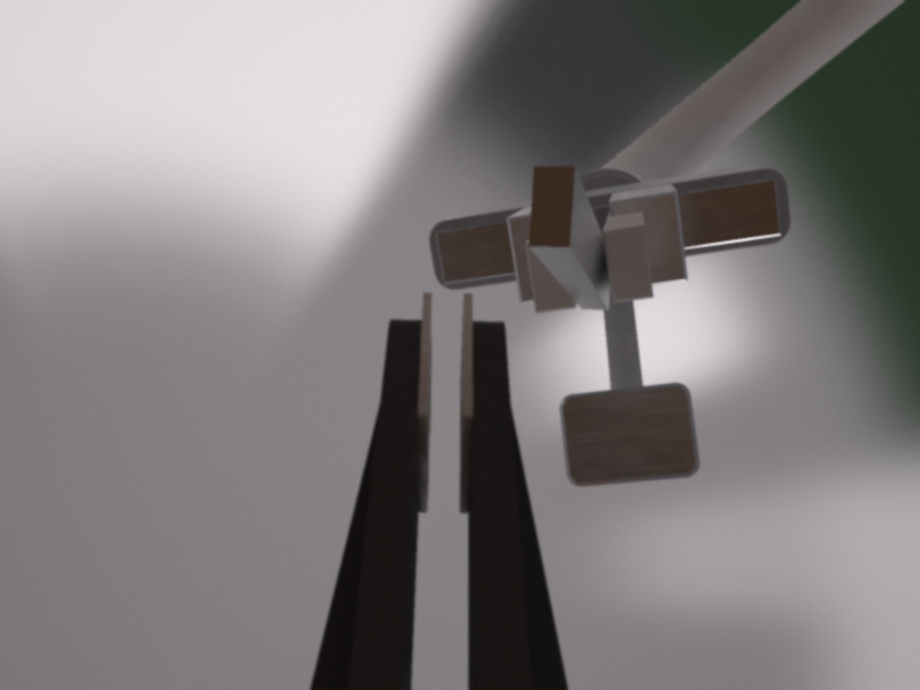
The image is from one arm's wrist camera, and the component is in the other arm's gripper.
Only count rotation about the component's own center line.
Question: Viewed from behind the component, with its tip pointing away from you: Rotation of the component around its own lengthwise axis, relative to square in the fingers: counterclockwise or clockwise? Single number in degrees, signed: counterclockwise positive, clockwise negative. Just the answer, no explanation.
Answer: 10
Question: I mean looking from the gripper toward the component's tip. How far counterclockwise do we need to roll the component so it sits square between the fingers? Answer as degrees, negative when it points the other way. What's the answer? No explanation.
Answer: -10
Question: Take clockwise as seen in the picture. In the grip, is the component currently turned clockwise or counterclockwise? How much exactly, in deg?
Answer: 10° clockwise
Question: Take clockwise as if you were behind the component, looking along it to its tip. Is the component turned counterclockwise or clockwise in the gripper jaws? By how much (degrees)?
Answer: 10° counterclockwise
